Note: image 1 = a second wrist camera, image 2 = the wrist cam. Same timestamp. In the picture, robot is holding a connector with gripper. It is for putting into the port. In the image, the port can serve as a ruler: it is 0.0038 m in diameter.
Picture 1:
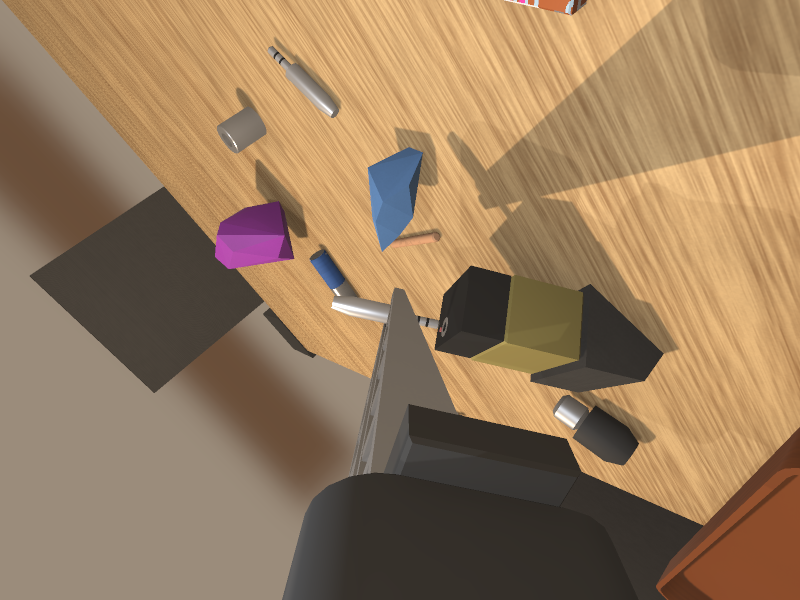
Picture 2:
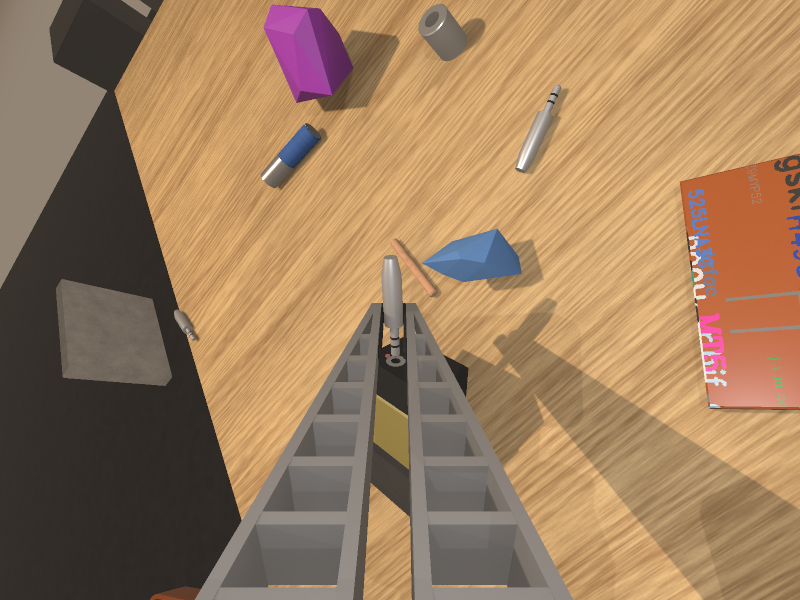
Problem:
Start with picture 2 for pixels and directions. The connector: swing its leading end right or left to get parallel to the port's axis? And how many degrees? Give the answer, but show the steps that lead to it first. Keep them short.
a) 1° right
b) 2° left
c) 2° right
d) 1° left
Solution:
Leading end at (395, 354)
30 mm back along its center line: (391, 285)
If it were straight, that would be at (395, 286)
The difference has a component of 3.3 px left
At about 2.71 px/mm, that's 3.3 / 2.71 = 1.2 mm
Its back end leans asin(1.2 / 30) = 2° that way, so its leading end points right
Answer: b
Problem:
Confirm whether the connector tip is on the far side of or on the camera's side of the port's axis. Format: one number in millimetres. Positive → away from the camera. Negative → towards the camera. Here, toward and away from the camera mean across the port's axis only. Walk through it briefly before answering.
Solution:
Picture 2: leading end at (395, 354), port at (395, 360)
Picture 1: leading end at (438, 324), port at (444, 327)
Let g be the gap along the axis, d the offset away from picture 2's camera, and s the offset to the right in picture 2
s ≈ -0.1 mm
In picture 2 it looks 2.4 mm out along the axis: 0.82 g + 0.57 d = 2.4
In picture 1 it looks 2.4 mm out along the axis: 0.97 g + 0.21 d - 0.11 s = 2.4
Solving: g = 2.3 mm, d = 1.0 mm
Answer: 1.0
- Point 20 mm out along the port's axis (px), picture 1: (394, 314)
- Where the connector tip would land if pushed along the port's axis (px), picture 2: (395, 359)
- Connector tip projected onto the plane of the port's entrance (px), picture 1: (444, 326)
